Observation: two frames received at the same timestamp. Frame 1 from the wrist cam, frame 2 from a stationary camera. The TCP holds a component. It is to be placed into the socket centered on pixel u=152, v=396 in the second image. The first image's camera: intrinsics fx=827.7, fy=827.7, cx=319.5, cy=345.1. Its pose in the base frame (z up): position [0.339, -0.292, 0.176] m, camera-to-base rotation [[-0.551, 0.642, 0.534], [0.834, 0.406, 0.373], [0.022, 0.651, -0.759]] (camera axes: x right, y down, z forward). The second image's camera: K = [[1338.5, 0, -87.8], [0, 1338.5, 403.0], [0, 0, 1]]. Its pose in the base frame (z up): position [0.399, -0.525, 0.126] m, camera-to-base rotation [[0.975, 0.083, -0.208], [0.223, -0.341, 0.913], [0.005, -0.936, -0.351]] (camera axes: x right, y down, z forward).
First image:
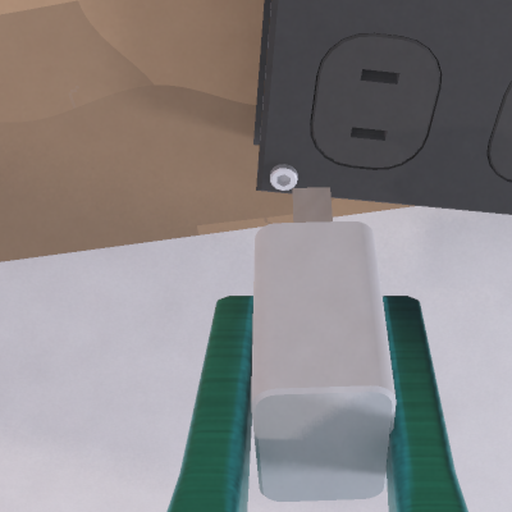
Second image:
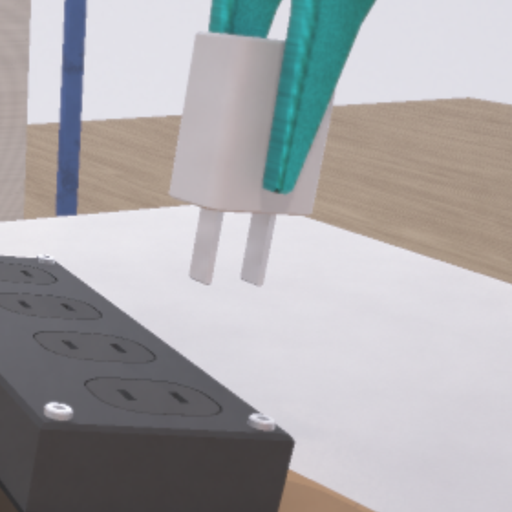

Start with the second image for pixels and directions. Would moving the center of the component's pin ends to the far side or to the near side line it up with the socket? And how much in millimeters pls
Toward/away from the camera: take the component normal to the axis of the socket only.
8 mm to the far side

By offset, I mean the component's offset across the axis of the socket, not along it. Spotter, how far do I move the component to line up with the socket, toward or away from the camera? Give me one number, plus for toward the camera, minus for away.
-8 mm
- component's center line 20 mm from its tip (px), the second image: [242, 186]
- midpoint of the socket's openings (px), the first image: [374, 106]
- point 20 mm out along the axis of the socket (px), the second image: [170, 309]

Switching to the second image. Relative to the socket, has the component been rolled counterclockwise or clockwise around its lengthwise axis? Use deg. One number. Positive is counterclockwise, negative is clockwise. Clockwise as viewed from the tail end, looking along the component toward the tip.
7

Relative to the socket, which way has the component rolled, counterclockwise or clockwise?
counterclockwise
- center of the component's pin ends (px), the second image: [225, 282]

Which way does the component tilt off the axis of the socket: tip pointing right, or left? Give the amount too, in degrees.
2 degrees right
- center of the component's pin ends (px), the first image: [311, 219]
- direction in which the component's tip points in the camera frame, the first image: [-0.04, -0.73, 0.68]
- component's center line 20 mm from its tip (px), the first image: [315, 300]
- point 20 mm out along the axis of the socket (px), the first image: [379, 168]

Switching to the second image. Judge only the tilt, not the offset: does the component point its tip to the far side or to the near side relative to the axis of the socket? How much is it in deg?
1 degree to the near side
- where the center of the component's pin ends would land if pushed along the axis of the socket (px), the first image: [311, 123]
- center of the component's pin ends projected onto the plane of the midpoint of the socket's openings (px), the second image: [196, 415]

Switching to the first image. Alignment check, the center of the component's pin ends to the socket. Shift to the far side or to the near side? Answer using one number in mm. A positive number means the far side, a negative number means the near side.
-3

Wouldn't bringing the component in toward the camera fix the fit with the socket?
Yes
